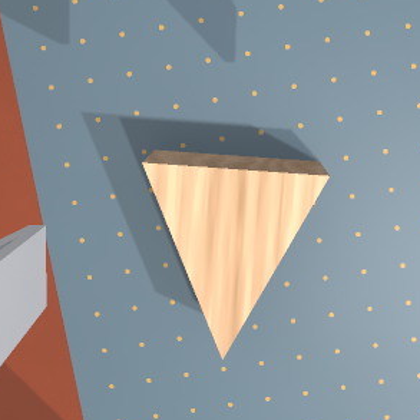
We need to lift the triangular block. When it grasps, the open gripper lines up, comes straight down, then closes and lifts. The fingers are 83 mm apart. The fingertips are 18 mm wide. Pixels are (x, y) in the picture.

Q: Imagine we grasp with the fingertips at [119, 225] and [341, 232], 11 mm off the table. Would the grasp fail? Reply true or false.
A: false
